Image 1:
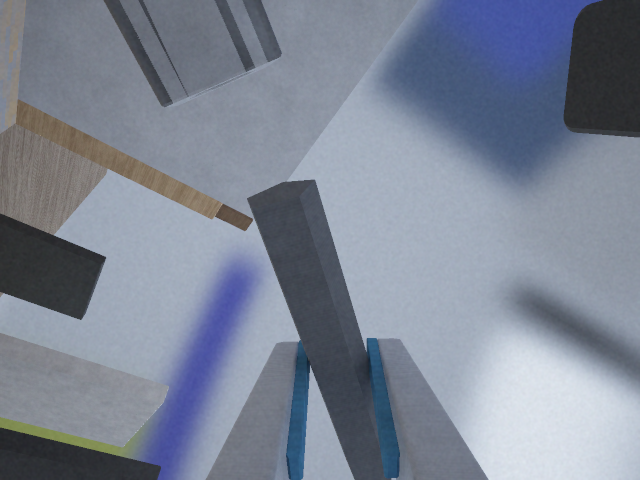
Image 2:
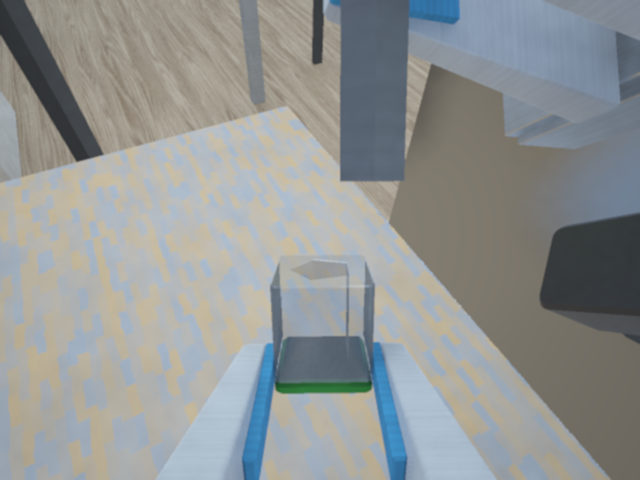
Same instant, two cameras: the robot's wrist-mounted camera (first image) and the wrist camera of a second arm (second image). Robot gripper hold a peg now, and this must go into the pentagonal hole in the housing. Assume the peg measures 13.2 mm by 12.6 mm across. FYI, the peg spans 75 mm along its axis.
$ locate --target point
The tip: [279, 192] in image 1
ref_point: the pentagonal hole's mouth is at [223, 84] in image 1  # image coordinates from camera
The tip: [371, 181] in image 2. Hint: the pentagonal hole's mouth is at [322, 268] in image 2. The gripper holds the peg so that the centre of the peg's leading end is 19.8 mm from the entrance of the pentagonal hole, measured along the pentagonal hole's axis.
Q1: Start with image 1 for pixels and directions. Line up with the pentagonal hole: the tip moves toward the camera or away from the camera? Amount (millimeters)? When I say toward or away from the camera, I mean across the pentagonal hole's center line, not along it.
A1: away, 10.6 mm

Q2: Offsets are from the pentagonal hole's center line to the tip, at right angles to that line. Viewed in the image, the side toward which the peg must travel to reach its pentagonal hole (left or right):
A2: Left

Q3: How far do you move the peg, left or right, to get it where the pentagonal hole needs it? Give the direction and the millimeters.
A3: 0.9 mm left

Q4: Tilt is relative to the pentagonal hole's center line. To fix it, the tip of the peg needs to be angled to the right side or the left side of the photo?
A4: It needs to be angled to the left side.

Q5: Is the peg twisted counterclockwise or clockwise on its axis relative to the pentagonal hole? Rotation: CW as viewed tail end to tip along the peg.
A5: counterclockwise

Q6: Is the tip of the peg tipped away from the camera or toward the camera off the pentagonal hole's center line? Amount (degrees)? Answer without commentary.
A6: 0°
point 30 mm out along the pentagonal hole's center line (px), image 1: [289, 224]
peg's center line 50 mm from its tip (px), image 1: [348, 393]
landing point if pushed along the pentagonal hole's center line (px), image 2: [369, 268]
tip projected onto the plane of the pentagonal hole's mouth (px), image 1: [227, 80]
